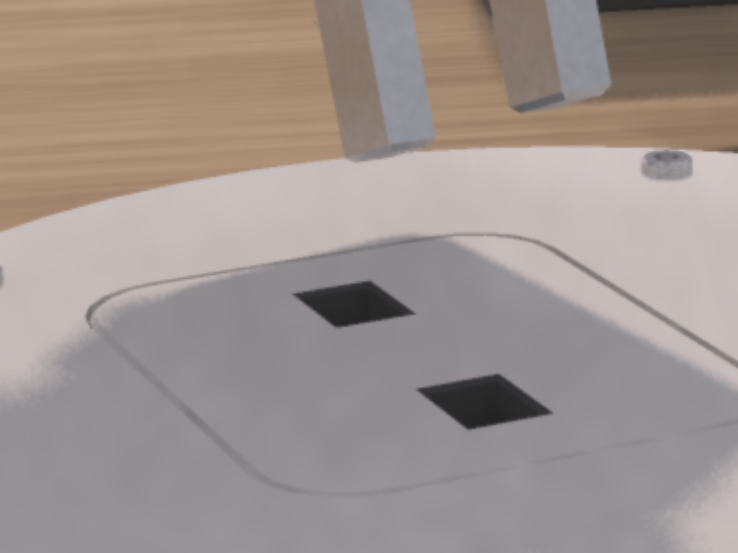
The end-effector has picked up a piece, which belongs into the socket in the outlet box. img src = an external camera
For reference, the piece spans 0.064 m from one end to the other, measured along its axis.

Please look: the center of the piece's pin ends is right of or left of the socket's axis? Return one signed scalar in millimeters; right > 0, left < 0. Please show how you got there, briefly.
Leading end at (472, 130), socket at (415, 350)
Gap along the axis ≈ 12.1 mm
Pushed straight in, it lands at (476, 297)
Its miss has a component of 62.7 px right
Scale that way ≈ 14.39 px/mm
Offset = 62.7 / 14.39 = 4.4 mm
=> 4.4
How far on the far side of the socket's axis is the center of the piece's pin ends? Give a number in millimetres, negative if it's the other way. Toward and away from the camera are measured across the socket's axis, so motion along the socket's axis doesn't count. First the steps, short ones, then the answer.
Leading end at (472, 130), socket at (415, 350)
Gap along the axis ≈ 12.1 mm
Pushed straight in, it lands at (476, 297)
Its miss has a component of 51.4 px away from the camera
Scale that way ≈ 4.79 px/mm
Offset = 51.4 / 4.79 = 10.7 mm
=> 10.7
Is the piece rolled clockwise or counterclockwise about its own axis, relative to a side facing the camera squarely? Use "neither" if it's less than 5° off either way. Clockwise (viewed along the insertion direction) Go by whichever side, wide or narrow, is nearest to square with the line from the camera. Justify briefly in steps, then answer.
Across its leading end, its midline runs from (448, 134) to (496, 126)
Square to the camera, that would run from (444, 135) to (500, 124)
So it's rolled about 34° counterclockwise
=> Counterclockwise
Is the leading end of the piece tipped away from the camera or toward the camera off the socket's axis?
Toward
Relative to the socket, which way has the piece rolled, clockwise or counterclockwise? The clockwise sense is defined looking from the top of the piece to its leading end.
Counterclockwise
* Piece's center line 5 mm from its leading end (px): (458, 58)
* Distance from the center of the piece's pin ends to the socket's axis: 11.6 mm
